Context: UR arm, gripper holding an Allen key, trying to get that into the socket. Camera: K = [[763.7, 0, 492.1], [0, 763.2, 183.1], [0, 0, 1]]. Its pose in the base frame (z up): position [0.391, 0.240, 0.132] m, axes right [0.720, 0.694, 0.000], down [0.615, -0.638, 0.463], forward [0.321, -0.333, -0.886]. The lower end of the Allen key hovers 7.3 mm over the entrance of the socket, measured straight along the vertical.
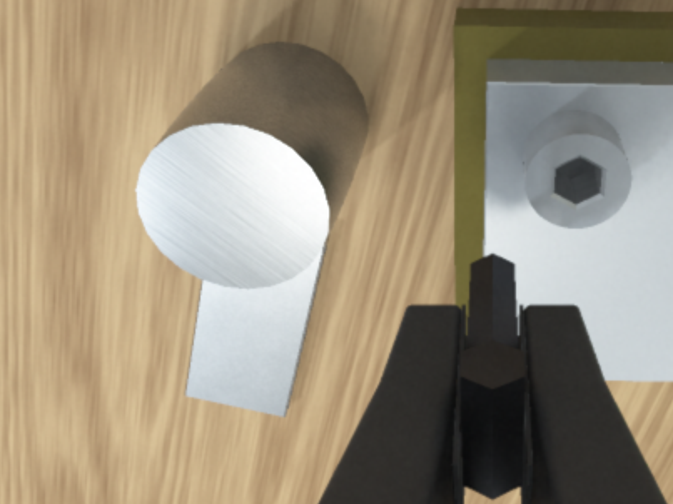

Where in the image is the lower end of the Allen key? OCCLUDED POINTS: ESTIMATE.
[492, 272]
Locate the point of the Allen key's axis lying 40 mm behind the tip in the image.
[492, 428]
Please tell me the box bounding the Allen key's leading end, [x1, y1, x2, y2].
[473, 255, 511, 289]
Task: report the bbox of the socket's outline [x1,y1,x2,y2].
[554, 160, 602, 205]
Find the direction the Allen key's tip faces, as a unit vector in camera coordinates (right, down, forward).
[0.00, -0.46, 0.89]
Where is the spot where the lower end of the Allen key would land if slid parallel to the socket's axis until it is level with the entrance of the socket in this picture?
[492, 251]
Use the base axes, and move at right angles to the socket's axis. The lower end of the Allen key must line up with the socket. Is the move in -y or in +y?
+y
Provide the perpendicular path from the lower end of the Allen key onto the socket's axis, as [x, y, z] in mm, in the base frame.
[1.0, 22.5, 0.0]
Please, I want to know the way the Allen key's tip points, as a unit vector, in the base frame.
[0.00, 0.00, -1.00]
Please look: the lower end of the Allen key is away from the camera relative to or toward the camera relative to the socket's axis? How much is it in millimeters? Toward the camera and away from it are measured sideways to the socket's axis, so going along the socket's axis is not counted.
Away, 14 mm
